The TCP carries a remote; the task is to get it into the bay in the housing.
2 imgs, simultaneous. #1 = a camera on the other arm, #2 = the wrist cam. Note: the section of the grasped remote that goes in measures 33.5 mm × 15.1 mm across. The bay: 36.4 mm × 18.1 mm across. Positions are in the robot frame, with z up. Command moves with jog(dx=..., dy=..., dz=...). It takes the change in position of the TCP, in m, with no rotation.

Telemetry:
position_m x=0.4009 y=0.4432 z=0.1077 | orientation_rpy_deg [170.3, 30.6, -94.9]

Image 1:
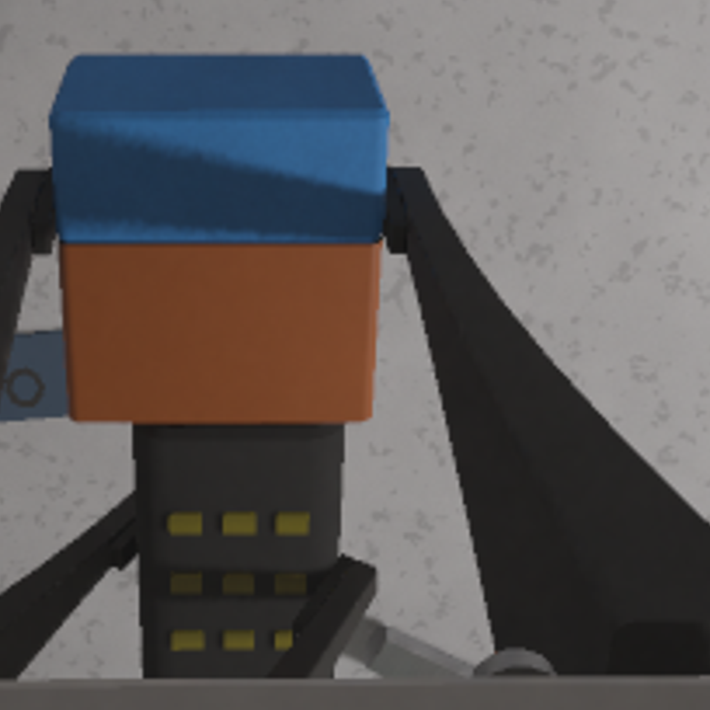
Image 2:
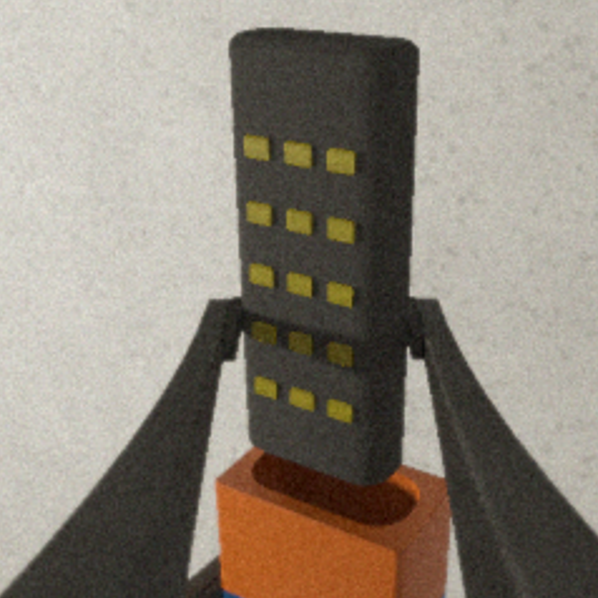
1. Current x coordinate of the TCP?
0.4009 m
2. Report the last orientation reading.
[170.3, 30.6, -94.9]
